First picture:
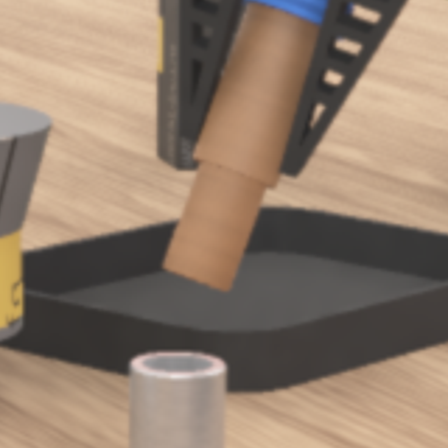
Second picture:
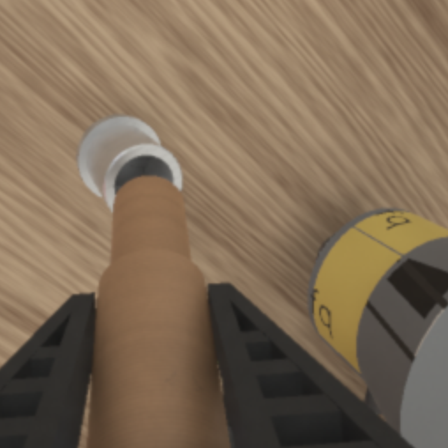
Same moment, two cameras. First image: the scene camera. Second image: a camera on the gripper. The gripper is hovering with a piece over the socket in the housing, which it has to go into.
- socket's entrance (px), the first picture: [177, 363]
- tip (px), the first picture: [195, 280]
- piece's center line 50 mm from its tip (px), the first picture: [287, 26]
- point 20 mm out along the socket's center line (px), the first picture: [179, 260]
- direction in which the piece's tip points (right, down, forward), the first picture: [-0.35, 0.93, 0.07]
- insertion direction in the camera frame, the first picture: [-0.04, 0.94, 0.33]
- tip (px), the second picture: [148, 203]
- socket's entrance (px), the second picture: [144, 185]
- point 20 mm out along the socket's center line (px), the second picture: [173, 217]
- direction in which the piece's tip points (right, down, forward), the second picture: [-0.04, -0.50, 0.86]
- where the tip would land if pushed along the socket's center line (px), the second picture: [126, 177]
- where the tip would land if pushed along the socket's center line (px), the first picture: [194, 368]
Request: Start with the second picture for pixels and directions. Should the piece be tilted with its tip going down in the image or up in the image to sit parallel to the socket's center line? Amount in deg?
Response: down, 18°
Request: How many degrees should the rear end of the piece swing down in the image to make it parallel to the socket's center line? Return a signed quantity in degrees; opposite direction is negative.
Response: -18
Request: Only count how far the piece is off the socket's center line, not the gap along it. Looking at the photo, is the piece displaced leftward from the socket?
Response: Yes
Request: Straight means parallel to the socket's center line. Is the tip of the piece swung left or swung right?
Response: It's swung right.
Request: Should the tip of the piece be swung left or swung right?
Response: It should be swung left.
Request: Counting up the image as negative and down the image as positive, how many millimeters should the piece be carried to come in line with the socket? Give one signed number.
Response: +2.2 mm
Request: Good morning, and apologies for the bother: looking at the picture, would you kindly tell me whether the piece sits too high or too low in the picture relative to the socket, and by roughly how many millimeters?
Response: Too high, by 2.2 mm
